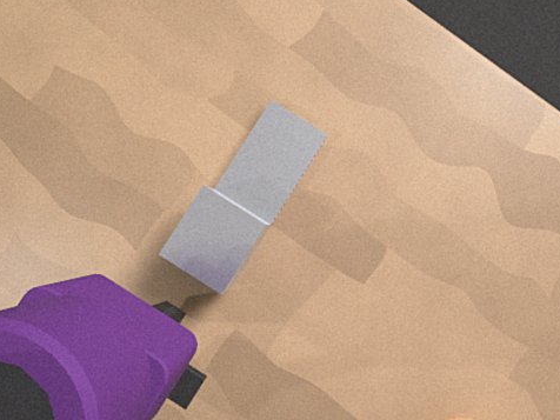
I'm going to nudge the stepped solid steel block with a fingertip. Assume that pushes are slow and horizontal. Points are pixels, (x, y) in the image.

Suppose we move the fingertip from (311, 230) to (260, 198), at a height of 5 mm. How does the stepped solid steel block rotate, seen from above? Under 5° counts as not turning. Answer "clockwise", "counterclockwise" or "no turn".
counterclockwise
